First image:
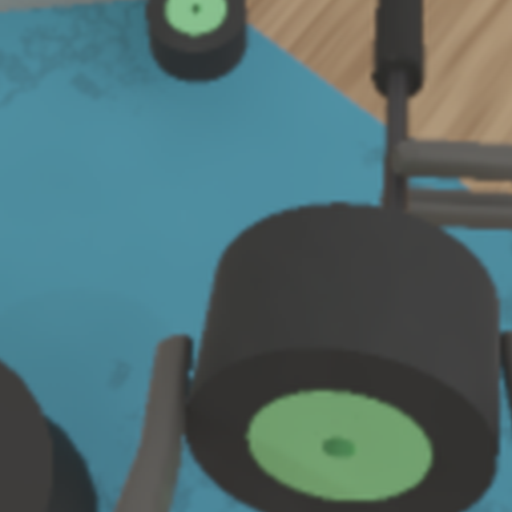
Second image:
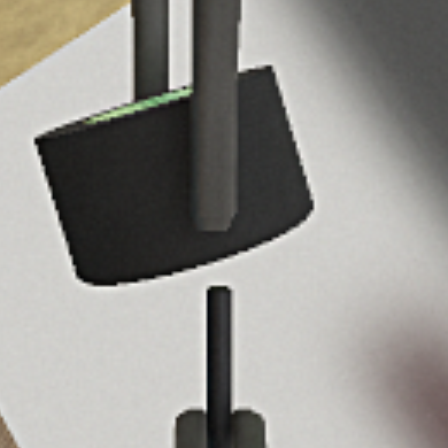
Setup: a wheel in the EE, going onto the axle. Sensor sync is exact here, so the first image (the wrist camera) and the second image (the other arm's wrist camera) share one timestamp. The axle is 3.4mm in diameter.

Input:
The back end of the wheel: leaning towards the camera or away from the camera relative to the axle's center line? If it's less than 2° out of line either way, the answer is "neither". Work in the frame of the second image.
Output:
neither

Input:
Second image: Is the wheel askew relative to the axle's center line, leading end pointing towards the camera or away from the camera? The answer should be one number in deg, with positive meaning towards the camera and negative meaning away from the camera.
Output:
-1

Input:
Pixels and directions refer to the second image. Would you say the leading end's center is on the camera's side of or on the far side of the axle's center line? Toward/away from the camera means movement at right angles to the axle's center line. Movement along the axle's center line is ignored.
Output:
Far side

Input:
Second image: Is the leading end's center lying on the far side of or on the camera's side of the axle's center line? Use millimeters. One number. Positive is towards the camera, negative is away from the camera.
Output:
-3.9

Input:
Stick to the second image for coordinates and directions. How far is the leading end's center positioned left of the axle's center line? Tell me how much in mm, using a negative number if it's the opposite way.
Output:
2.9

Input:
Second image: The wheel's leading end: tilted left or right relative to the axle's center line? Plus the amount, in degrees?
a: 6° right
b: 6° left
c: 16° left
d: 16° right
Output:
d

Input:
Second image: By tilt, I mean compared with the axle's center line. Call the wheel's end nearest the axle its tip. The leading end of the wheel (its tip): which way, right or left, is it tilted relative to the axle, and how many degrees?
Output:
Right, 16°
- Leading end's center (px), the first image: [355, 296]
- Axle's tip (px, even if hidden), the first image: [394, 257]
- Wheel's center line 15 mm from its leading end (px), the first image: [343, 407]
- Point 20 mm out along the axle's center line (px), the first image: [392, 363]
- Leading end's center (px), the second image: [196, 244]
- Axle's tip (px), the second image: [218, 288]
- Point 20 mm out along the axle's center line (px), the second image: [218, 136]
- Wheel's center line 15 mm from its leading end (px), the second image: [164, 137]
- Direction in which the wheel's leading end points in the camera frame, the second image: [0.29, 0.96, 0.05]
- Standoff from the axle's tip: 5.2 mm
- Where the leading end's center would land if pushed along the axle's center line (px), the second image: [196, 282]
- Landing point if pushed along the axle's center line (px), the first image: [357, 270]
